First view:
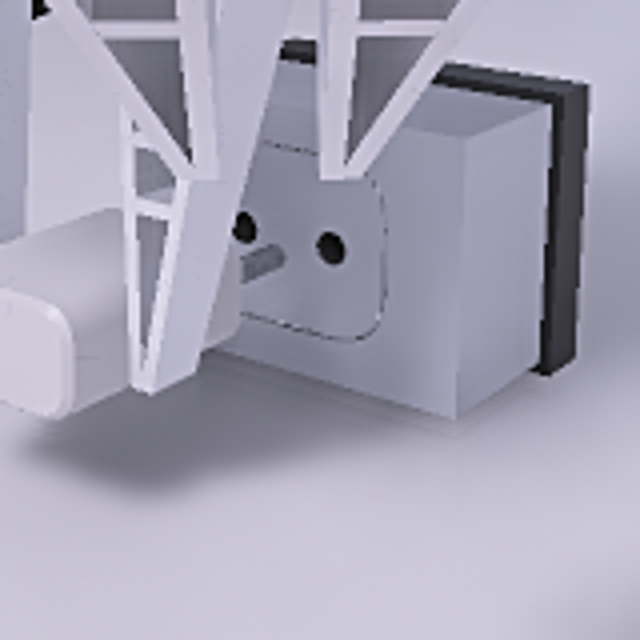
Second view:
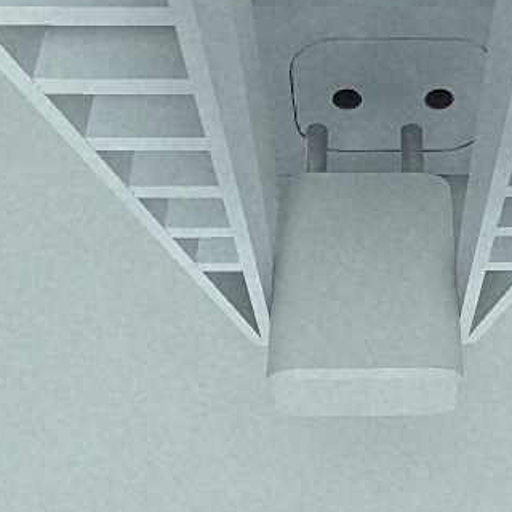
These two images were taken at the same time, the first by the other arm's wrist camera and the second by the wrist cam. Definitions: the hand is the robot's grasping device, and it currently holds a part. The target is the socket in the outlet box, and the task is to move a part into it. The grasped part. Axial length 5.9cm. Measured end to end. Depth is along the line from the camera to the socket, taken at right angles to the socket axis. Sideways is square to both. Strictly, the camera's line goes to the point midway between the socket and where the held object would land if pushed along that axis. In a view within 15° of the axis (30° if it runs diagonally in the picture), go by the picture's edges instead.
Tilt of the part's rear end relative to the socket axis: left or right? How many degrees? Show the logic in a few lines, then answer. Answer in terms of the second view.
Leading end at x=364, y=128
50 mm back along its center line: x=365, y=351
If it were straight, that would be at x=365, y=351
The difference has a component of 0.0 px left
At about 5.86 px/mm, that's 0.0 / 5.86 = 0.0 mm
Its rear end leans asin(0.0 / 50) = 0° that way
=> 0 degrees

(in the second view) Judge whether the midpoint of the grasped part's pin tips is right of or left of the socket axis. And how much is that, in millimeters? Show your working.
Leading end at x=364, y=128, socket at x=393, y=99
Gap along the axis ≈ 7.6 mm
Pushed straight in, it lands at x=364, y=100
Its miss has a component of 29.1 px left
Scale that way ≈ 4.85 px/mm
Offset = 29.1 / 4.85 = 6.0 mm
=> Left, 6.0 mm
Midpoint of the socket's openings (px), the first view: x=286, y=238
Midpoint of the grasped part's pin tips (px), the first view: x=233, y=244
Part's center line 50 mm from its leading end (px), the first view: x=27, y=328
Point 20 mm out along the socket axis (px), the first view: x=216, y=267
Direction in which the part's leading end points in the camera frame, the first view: [0.56, -0.16, 0.81]
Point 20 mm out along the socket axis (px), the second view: x=395, y=176
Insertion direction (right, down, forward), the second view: [-0.02, -0.86, 0.51]
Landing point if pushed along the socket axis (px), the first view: x=259, y=233
